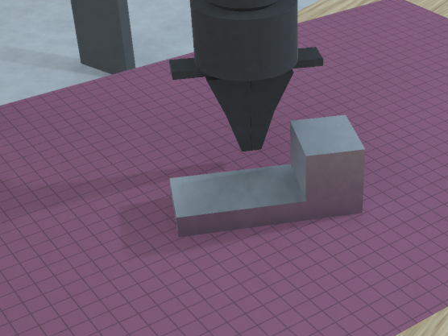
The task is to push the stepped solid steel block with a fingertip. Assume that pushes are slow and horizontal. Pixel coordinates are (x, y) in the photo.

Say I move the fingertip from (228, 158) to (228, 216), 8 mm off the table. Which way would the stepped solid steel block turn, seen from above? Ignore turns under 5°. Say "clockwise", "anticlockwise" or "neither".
anticlockwise

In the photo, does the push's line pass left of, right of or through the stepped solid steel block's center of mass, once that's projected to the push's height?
Left of it

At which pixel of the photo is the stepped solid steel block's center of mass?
(290, 179)
